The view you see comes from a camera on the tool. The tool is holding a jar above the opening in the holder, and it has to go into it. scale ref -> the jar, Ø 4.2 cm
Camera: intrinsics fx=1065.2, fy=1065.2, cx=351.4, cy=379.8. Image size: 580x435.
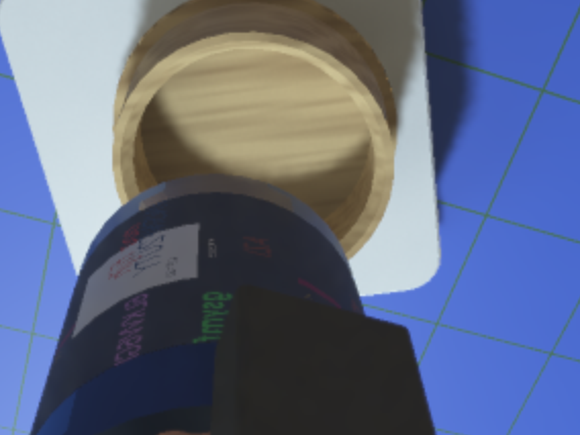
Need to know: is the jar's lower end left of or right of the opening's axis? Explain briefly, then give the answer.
Leading end at [218, 303], opening at [254, 172]
Gap along the axis ≈ 40.4 mm
Pushed straight in, it lands at [229, 186]
Its miss has a component of 24.2 px left
Scale that way ≈ 5.5 px/mm
Offset = 24.2 / 5.5 = 4.4 mm
Answer: left

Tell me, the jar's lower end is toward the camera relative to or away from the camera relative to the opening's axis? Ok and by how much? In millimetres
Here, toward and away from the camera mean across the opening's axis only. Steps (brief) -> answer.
Leading end at [218, 303], opening at [254, 172]
Gap along the axis ≈ 40.4 mm
Pushed straight in, it lands at [229, 186]
Its miss has a component of 16.5 px away from the camera
Scale that way ≈ 5.0 px/mm
Offset = 16.5 / 5.0 = 3.3 mm
Answer: away, 3.3 mm

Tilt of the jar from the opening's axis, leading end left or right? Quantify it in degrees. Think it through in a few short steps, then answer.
Leading end at [218, 303]
10 mm back along its center line: [218, 330]
If it were straight, that would be at [214, 340]
The difference has a component of 3.0 px right
At about 6.94 px/mm, that's 3.0 / 6.94 = 0.4 mm
Its tail end leans asin(0.4 / 10) = 2° that way, so its leading end points left
Answer: left, 2°

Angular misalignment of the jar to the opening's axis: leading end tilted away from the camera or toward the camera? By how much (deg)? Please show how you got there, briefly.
Leading end at [218, 303]
10 mm back along its center line: [218, 330]
If it were straight, that would be at [214, 340]
The difference has a component of 8.9 px toward the camera
At about 5.71 px/mm, that's 8.9 / 5.71 = 1.6 mm
Its tail end leans asin(1.6 / 10) = 9° that way, so its leading end points away from the camera
Answer: away, 9°
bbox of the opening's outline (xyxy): [132, 52, 375, 276]
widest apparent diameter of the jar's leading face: 249 px
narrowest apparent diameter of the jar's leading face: 227 px
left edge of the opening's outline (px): [131, 160]
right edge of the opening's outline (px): [374, 183]
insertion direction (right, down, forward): [-0.05, -0.59, 0.81]
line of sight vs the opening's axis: 25°
